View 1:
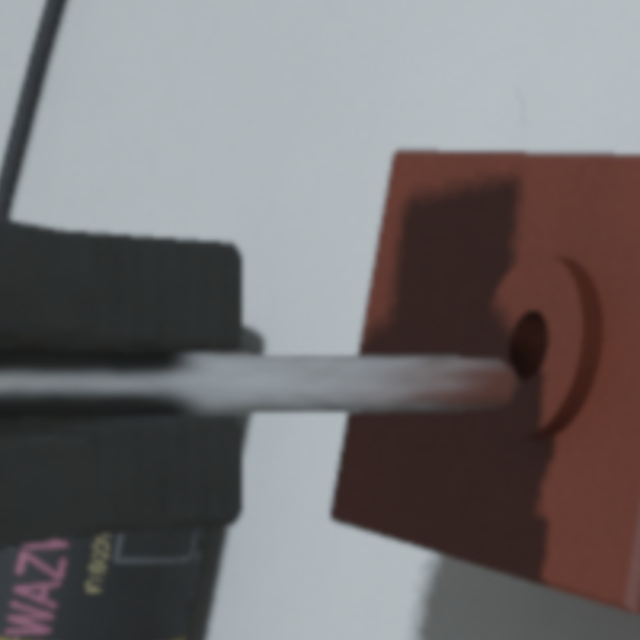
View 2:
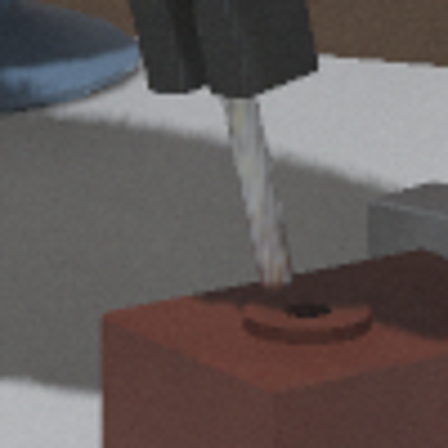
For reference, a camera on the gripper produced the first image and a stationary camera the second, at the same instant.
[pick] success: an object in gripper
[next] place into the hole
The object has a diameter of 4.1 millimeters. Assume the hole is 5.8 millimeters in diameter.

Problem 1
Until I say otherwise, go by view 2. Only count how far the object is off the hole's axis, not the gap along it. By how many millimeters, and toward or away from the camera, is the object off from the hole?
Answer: 2 mm away from the camera.
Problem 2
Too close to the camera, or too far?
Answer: Too far.
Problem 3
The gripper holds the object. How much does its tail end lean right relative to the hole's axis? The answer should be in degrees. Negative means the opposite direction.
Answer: -11
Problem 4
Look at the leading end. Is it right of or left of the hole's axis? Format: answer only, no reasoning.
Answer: left
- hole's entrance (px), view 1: (528, 345)
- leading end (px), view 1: (511, 384)
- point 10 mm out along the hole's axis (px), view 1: (409, 325)
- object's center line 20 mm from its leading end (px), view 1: (272, 384)
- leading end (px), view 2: (279, 291)
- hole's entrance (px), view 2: (306, 310)
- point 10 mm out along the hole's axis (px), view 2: (307, 228)
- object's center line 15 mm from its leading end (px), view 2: (254, 169)
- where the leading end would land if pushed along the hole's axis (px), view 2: (279, 306)
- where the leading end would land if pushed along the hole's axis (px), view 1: (532, 386)
